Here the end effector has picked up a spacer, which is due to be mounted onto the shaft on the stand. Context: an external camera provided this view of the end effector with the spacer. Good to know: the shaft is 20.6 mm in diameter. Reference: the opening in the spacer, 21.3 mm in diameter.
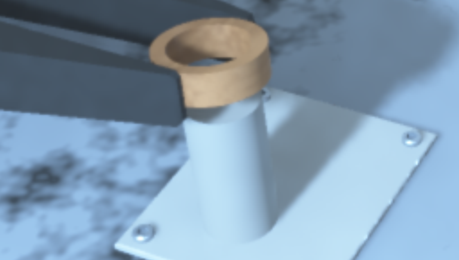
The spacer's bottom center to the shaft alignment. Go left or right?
right
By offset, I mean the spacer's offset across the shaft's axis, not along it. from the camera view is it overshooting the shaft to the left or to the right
to the left
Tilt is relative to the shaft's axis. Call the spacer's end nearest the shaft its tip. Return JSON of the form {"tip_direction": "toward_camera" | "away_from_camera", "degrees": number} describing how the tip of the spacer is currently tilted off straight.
{"tip_direction": "toward_camera", "degrees": 9.8}
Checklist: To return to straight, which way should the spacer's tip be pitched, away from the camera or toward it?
The tip should be pitched 9.8° away from the camera.
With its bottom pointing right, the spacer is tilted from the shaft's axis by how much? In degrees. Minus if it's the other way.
-1.2
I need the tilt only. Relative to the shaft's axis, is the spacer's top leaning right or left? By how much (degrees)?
right, 1.2°
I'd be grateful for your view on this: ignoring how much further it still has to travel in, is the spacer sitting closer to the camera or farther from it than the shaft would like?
closer
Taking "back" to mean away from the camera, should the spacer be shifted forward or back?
back
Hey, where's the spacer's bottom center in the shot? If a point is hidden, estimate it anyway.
(213, 78)
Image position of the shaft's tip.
(221, 97)
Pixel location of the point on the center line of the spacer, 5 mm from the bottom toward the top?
(211, 60)
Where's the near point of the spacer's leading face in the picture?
(218, 106)
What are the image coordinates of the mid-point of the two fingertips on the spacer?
(219, 69)
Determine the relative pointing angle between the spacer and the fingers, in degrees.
90.0°
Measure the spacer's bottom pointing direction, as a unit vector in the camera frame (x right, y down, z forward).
[0.00, 0.88, 0.48]
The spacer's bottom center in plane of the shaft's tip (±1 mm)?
no
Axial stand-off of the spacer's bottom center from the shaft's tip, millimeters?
9.6 mm
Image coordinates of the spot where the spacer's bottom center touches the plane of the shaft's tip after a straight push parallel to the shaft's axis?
(218, 107)
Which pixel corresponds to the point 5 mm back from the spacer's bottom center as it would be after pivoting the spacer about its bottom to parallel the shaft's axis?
(211, 62)
